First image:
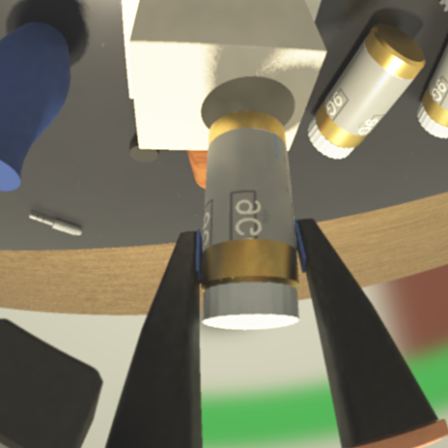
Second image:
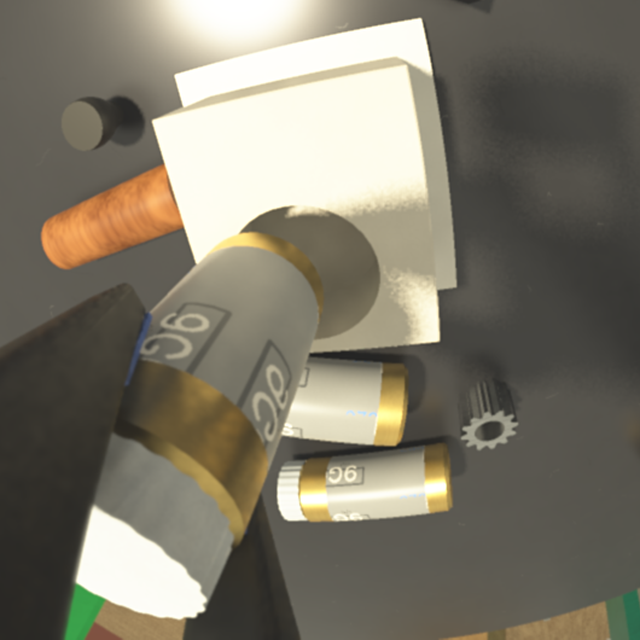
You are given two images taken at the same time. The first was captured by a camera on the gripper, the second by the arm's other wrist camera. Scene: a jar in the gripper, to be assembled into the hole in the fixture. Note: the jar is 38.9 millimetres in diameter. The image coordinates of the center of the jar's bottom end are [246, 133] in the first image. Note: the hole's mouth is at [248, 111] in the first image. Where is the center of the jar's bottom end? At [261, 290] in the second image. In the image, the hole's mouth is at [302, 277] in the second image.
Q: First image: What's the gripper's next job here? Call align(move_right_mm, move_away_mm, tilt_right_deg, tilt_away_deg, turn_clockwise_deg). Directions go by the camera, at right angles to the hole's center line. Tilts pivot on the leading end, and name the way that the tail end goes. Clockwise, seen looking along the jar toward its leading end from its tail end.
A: align(2.1, -12.2, 5, 0, 0)
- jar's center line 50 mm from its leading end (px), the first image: [249, 223]
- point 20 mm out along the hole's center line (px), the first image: [252, 144]
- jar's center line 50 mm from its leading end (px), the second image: [197, 394]
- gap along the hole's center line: 3.8 mm
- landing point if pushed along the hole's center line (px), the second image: [263, 284]
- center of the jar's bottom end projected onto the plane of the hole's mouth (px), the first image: [246, 127]
